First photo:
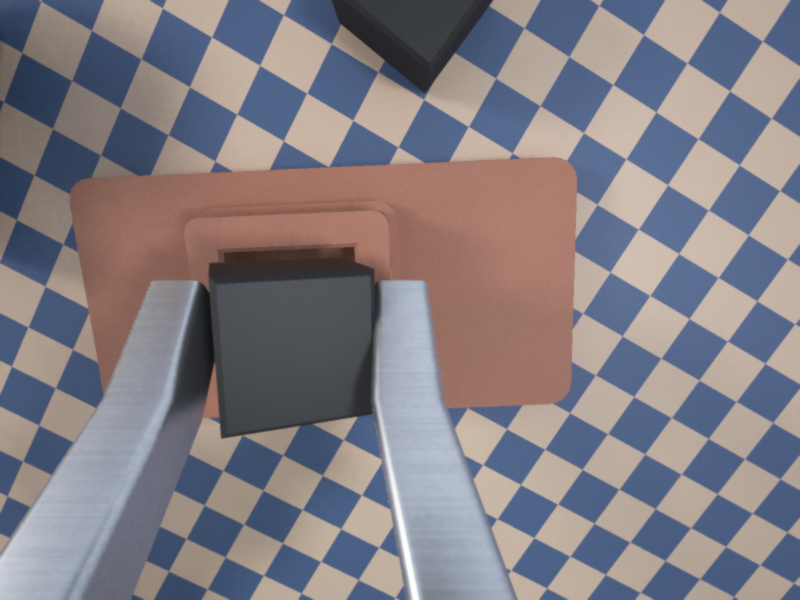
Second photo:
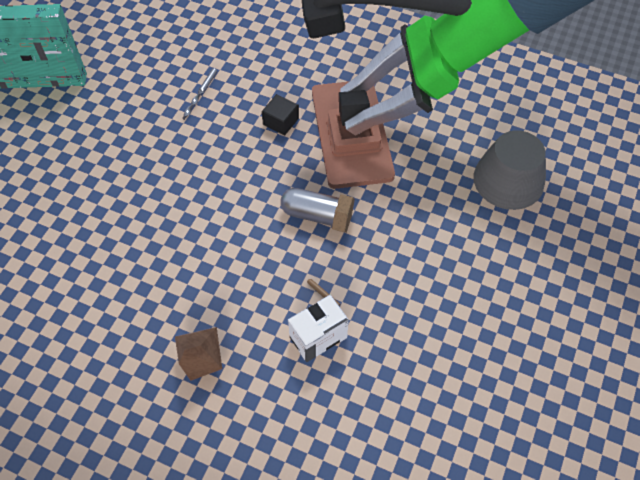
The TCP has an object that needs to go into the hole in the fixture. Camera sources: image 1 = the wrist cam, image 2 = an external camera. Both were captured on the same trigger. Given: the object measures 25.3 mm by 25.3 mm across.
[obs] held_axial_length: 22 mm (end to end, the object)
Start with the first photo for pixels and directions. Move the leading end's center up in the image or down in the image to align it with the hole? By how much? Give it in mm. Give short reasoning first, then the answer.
Leading end at (282, 322), hole at (293, 314)
Gap along the axis ≈ 9.7 mm
Pushed straight in, it lands at (293, 311)
Its miss has a component of 2.7 px up in the image
Scale that way ≈ 4.45 px/mm
Offset = 2.7 / 4.45 = 0.6 mm
Answer: Down, 0.6 mm
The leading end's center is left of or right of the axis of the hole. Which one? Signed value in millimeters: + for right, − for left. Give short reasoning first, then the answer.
Leading end at (282, 322), hole at (293, 314)
Gap along the axis ≈ 9.7 mm
Pushed straight in, it lands at (293, 311)
Its miss has a component of 0.4 px left
Scale that way ≈ 4.56 px/mm
Offset = 0.4 / 4.56 = 0.1 mm
Answer: -0.1
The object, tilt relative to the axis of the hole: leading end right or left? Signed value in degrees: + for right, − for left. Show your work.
Leading end at (282, 322)
20 mm back along its center line: (298, 350)
If it were straight, that would be at (251, 354)
The difference has a component of 45.2 px right
At about 6.27 px/mm, that's 45.2 / 6.27 = 7.2 mm
Its tail end leans asin(7.2 / 20) = 21° that way, so its leading end points left
Answer: -21
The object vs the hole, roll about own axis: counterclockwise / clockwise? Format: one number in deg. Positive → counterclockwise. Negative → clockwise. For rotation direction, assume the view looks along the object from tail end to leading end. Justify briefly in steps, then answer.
Across its leading end, its midline runs from (219, 328) to (339, 318)
Matched to the hole, that would run from (220, 330) to (339, 315)
So it's rolled about 3° clockwise
Answer: -3
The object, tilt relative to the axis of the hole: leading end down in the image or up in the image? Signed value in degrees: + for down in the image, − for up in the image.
+1
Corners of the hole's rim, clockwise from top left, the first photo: (221, 252), (354, 247), (361, 373), (236, 378)
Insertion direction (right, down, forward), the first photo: [0.00, -0.20, 0.98]
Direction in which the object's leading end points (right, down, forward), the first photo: [-0.36, -0.18, 0.92]
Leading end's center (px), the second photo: (354, 118)
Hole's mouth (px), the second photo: (354, 125)
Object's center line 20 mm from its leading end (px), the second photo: (353, 98)
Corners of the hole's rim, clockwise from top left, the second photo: (337, 115), (367, 111), (372, 135), (341, 138)
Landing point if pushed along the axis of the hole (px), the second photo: (353, 125)
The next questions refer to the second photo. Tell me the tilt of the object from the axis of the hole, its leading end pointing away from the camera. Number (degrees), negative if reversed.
-21
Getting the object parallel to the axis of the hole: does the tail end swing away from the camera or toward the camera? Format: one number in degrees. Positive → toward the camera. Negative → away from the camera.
+21
